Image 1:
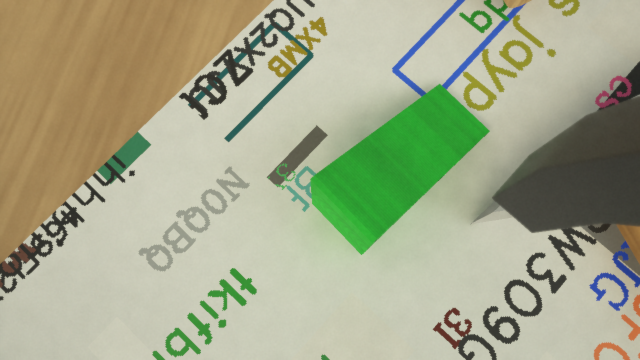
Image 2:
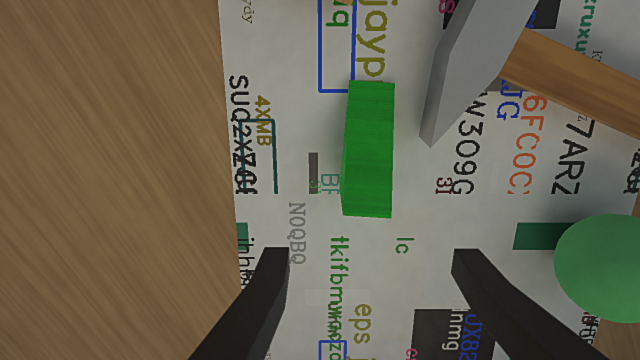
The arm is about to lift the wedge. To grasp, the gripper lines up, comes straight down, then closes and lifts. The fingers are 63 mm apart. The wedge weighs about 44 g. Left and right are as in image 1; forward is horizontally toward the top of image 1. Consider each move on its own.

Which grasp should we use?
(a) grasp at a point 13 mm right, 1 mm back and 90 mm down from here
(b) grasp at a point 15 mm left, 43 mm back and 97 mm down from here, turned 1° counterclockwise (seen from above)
(a)

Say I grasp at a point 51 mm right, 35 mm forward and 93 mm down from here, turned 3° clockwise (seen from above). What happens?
A finger hits the hammer on the way in.
